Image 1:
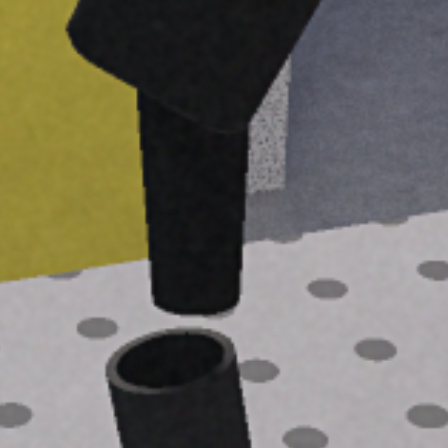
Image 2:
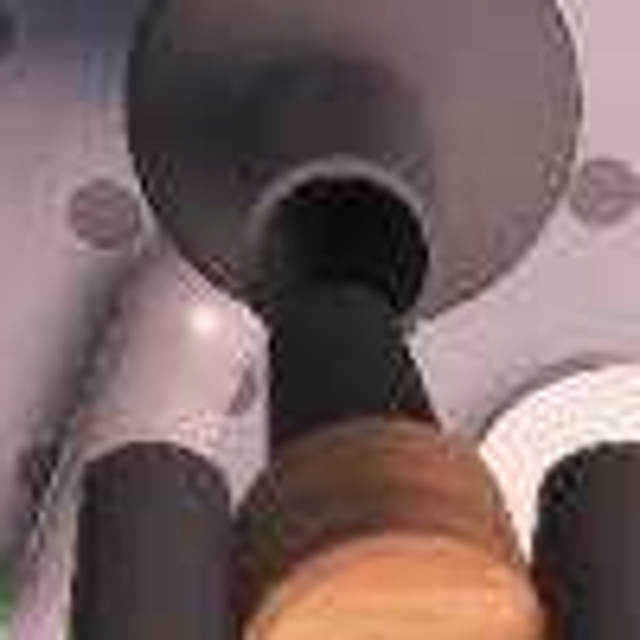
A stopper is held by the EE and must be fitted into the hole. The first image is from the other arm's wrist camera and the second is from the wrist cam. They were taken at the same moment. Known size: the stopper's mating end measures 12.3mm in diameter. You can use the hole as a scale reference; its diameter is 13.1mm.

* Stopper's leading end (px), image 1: (196, 298)
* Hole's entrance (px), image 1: (170, 359)
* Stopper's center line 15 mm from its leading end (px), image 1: (194, 173)
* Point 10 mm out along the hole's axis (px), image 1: (155, 284)
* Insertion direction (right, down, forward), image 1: [0.17, 0.79, 0.59]
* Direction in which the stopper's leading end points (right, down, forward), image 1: [0.03, 0.84, 0.54]
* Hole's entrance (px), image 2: (341, 260)
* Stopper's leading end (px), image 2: (335, 349)
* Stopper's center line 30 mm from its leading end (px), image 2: (374, 556)
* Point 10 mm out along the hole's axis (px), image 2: (339, 296)
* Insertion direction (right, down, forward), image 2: [0.00, -0.37, 0.93]
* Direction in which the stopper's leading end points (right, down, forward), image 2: [-0.10, -0.48, 0.87]
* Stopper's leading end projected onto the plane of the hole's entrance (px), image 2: (337, 318)
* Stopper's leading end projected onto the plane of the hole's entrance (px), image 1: (206, 359)
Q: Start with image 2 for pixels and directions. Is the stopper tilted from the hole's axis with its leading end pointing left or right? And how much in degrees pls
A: Left, 6°
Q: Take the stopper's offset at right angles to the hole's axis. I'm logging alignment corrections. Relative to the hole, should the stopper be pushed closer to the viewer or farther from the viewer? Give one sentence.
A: It should be pushed closer to the viewer.
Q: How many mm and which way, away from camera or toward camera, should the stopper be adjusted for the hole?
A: 4.5 mm toward the camera.
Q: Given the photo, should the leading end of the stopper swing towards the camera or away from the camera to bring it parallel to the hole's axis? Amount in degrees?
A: Away, 7°
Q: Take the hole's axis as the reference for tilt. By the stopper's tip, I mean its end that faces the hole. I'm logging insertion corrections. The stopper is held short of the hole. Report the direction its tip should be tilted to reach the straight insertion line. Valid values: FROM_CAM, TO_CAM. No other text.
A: FROM_CAM
